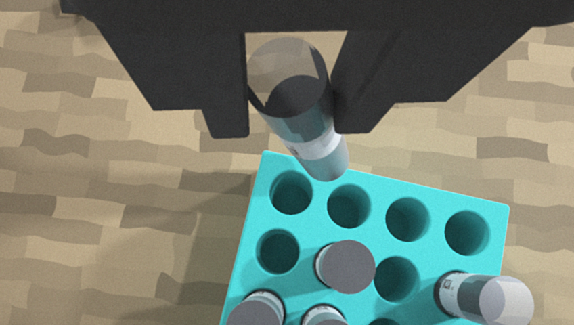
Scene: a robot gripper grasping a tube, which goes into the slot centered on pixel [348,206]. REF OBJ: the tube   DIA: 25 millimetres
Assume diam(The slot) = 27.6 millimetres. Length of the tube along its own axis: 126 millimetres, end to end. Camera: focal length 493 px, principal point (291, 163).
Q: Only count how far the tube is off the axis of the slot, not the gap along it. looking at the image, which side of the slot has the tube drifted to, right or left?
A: left

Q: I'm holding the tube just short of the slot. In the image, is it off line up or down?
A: up

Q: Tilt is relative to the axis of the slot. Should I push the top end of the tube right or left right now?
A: Right
